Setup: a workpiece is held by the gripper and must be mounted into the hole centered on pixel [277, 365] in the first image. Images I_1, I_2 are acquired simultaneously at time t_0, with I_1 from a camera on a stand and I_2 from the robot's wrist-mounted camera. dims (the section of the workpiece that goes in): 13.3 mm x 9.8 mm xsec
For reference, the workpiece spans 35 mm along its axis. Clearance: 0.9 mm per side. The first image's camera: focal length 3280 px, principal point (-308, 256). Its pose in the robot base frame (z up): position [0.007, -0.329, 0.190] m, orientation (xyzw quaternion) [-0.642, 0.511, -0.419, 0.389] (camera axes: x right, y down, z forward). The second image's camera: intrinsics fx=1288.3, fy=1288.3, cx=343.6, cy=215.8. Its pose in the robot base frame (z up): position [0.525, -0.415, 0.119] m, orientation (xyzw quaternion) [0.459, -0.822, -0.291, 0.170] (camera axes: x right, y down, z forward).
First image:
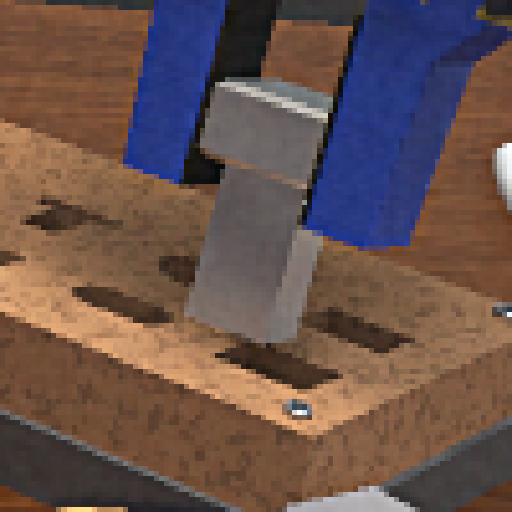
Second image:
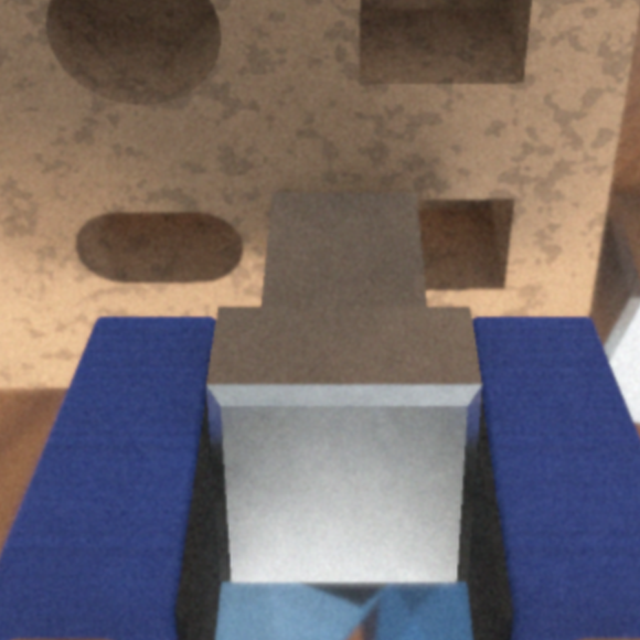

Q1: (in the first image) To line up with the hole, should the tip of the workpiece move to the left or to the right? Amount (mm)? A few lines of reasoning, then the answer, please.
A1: Tip at (238, 330), hole at (277, 365)
Gap along the axis ≈ 1.8 mm
Pushed straight in, it lands at (236, 341)
Its miss has a component of 45.5 px to the left
Scale that way ≈ 7.05 px/mm
Offset = 45.5 / 7.05 = 6.5 mm
=> 6.5 mm right
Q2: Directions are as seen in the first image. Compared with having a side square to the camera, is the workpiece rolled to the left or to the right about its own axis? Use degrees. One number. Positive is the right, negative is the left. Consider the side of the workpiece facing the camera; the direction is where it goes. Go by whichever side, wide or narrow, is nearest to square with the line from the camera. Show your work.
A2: Across its tip, its midline runs from (199, 315) to (278, 344)
Square to the camera, that would run from (194, 317) to (283, 342)
So it's rolled about 25° to the left
=> -25
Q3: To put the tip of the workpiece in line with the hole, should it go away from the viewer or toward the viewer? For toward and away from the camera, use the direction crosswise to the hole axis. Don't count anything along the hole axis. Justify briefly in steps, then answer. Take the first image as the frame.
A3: The first image: tip at (238, 330), hole at (277, 365)
The second image: tip at (344, 236), hole at (431, 246)
Let g be the gap along the axis, d the offset away from the first image's camera, and s the offset to the right in the first image
s ≈ -6.5 mm
In the first image it looks 3.8 mm out along the axis: 0.94 g + 0.35 d = 3.8
In the second image it looks -1.8 mm out along the axis: 0.66 g - 0.72 d - 0.24 s = -1.8
Solving: g = 1.7 mm, d = 6.2 mm
=> Toward
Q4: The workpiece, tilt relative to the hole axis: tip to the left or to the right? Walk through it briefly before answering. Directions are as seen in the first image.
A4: Tip at (238, 330)
30 mm back along its center line: (293, 131)
If it were straight, that would be at (280, 135)
The difference has a component of 11.3 px to the right
At about 7.13 px/mm, that's 11.3 / 7.13 = 1.6 mm
Its rear end leans asin(1.6 / 30) = 3° that way, so its tip points to the left
=> Left
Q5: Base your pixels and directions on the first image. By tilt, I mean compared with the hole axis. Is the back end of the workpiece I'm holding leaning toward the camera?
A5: No.
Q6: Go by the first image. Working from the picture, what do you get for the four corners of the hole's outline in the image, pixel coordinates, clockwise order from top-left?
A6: (211, 356), (251, 339), (343, 374), (304, 392)
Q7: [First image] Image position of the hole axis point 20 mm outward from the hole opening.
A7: (306, 235)
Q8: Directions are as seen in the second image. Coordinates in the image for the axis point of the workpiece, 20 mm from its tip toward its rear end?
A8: (344, 365)
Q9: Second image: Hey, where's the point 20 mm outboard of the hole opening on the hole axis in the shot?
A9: (447, 400)
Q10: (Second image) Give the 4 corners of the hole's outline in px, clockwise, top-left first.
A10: (353, 199), (515, 198), (505, 289), (353, 291)
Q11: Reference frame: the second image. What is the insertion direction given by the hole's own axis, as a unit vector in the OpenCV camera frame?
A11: [-0.01, -0.63, 0.77]
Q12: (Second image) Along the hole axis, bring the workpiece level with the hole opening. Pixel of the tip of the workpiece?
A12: (343, 223)
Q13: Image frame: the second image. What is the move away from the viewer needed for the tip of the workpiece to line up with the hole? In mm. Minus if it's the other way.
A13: 3.5
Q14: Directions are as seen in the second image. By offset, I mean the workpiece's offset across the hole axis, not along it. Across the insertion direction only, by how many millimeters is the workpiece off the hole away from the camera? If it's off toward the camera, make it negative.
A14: -3.5 mm
